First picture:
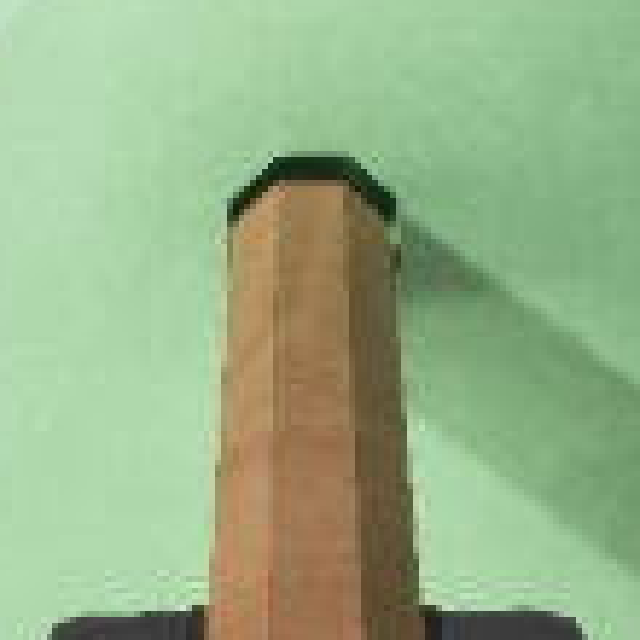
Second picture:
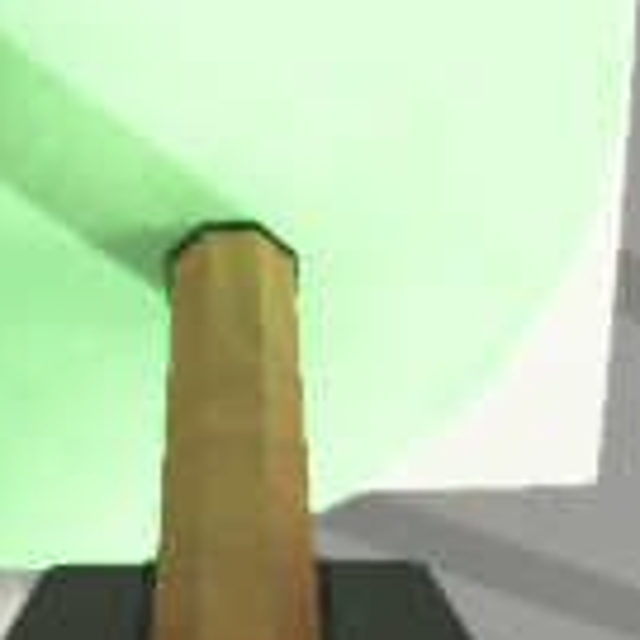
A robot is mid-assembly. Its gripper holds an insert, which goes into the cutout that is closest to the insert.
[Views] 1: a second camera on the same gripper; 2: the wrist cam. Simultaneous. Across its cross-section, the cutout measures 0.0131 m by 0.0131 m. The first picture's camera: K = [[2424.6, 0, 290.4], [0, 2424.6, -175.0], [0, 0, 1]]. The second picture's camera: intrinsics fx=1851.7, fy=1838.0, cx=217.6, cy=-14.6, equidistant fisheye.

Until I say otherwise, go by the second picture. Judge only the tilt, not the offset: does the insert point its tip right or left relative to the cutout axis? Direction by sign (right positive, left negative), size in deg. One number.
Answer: 0
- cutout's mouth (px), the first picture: [314, 236]
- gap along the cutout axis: 2.2 mm
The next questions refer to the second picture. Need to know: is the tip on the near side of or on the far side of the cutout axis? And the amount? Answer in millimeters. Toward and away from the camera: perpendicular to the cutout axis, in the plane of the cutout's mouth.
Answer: near side, 0.5 mm
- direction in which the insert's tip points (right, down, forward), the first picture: [0.00, -0.27, 0.96]
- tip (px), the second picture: [233, 284]
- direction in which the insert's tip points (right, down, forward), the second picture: [0.00, -0.32, 0.95]
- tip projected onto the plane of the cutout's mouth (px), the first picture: [310, 242]
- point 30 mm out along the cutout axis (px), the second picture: [232, 443]
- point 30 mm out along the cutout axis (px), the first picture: [316, 444]
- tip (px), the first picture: [310, 255]
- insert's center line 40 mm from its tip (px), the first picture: [314, 560]
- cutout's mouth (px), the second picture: [231, 278]
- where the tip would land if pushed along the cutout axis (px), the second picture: [233, 274]
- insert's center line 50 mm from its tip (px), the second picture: [236, 599]
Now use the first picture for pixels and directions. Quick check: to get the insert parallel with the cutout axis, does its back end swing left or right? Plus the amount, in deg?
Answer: 0°
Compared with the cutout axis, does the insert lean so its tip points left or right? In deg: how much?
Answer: 0°
